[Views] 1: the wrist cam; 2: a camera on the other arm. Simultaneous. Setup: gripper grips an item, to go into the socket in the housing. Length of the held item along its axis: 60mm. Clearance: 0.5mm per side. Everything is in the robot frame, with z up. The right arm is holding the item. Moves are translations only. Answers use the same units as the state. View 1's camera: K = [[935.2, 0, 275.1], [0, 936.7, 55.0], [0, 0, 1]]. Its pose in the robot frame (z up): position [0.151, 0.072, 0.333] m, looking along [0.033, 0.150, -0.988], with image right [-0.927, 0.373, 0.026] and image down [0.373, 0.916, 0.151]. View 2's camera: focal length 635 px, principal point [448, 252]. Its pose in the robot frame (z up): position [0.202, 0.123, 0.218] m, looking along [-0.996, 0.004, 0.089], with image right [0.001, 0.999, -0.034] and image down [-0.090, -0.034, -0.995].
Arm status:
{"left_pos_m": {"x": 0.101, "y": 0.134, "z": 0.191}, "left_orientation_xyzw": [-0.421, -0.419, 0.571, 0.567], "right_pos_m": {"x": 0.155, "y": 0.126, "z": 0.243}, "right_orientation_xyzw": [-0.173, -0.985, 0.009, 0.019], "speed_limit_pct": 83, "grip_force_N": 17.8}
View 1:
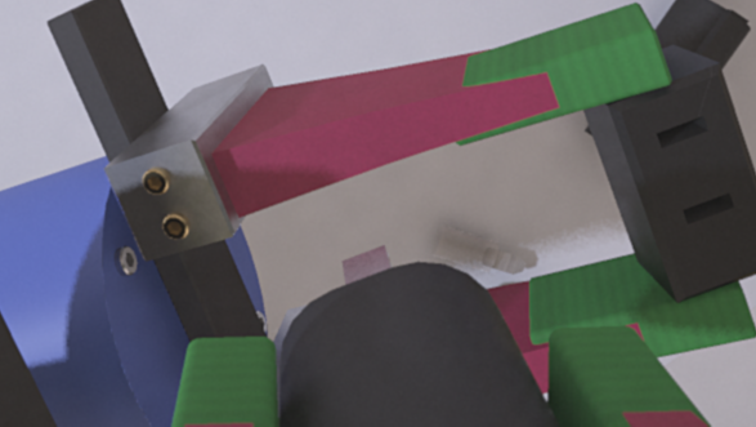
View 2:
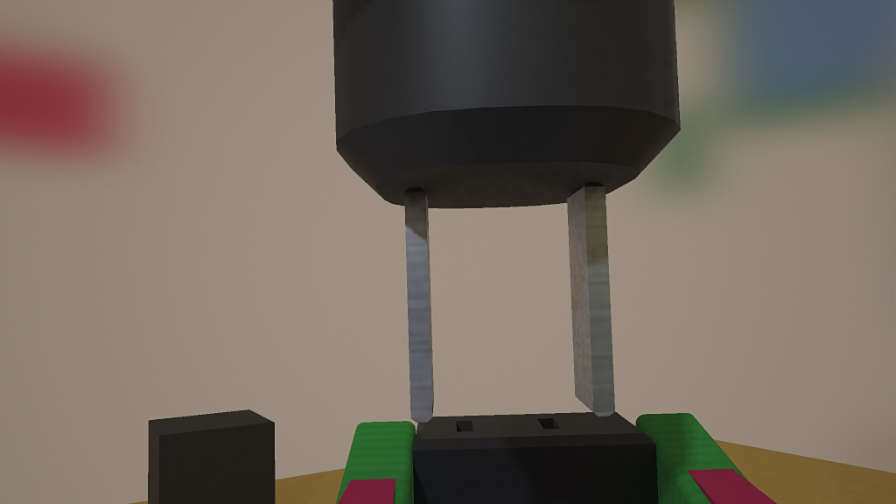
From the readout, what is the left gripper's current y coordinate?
0.134 m
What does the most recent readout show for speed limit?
83%
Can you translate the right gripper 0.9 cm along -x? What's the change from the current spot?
{"x": -0.009, "y": 0.000, "z": 0.000}
